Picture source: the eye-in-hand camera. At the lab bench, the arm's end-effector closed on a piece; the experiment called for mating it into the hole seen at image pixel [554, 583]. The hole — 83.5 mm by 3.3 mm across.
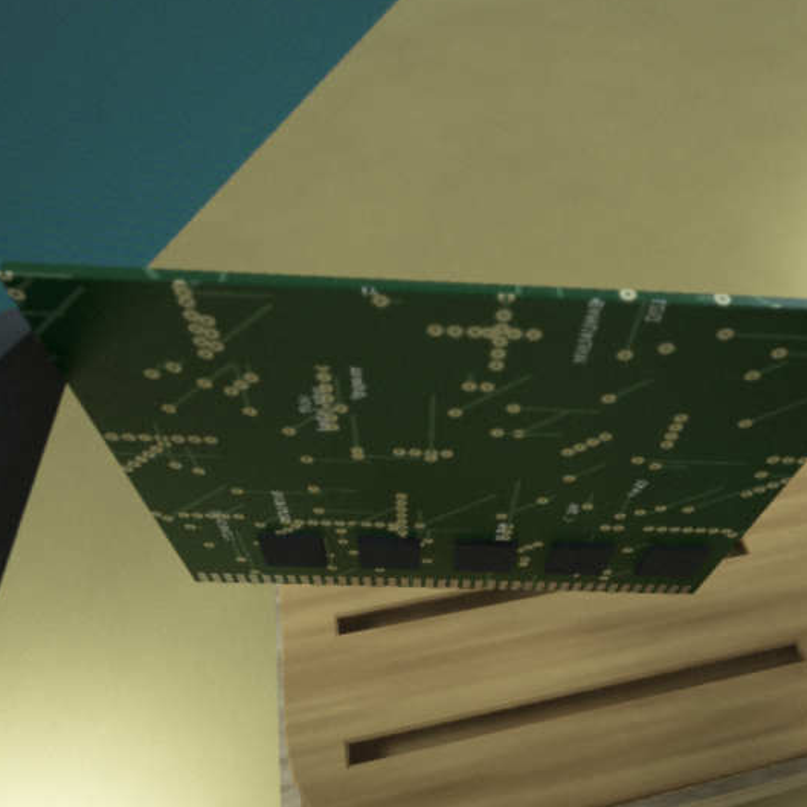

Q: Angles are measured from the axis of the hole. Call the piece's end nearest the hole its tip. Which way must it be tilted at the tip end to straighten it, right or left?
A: right
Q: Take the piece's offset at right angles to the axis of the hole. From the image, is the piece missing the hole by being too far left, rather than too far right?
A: Yes
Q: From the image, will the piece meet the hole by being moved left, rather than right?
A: No
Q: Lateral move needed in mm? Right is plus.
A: 18.4 mm
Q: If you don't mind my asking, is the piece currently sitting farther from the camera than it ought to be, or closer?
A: closer
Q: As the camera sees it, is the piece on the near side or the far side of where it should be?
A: the near side
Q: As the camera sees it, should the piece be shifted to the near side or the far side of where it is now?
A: the far side
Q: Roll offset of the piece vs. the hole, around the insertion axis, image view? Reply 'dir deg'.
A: cw 12.2
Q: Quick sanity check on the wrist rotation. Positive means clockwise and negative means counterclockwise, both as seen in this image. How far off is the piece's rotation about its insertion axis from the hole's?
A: 12.2°
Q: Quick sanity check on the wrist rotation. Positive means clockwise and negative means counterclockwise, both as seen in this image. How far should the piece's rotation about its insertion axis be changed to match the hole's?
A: -12.2°
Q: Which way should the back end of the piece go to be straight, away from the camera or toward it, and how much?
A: Away from the camera, 3.0 degrees.
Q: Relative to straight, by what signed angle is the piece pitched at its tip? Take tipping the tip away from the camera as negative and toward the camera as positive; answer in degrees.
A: -3.0°
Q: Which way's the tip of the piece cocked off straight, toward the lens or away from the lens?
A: Away
